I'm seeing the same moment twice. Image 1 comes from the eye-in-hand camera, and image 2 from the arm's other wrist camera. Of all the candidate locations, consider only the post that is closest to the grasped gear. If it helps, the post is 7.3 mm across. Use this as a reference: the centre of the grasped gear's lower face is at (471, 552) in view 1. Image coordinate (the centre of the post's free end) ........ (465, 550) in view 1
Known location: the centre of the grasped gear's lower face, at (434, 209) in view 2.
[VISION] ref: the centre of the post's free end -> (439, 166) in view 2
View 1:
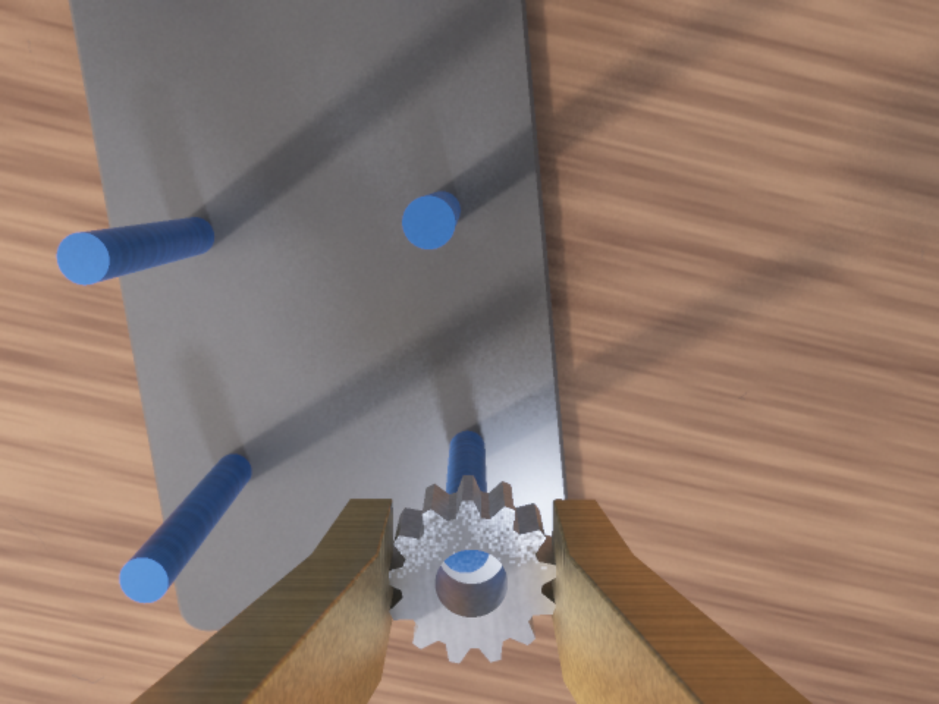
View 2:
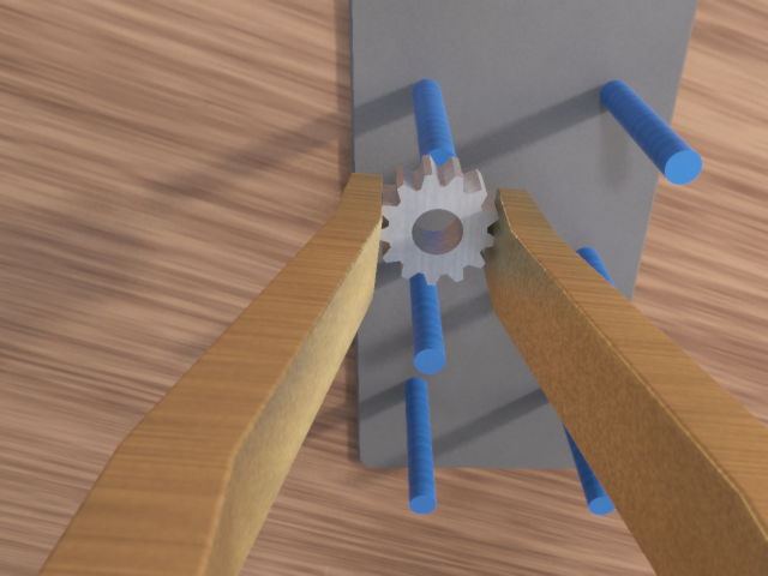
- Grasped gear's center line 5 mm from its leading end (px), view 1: (471, 568)
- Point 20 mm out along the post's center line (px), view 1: (463, 616)
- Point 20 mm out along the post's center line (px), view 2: (446, 209)
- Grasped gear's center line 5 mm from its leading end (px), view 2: (436, 221)
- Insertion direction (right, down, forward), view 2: [0.00, -0.52, 0.85]
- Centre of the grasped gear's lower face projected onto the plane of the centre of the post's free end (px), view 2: (431, 186)
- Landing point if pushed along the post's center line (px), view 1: (471, 521)

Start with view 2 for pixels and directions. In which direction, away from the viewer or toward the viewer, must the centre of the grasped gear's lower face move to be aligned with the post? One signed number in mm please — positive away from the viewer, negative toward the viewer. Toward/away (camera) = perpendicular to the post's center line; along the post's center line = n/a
-4.0
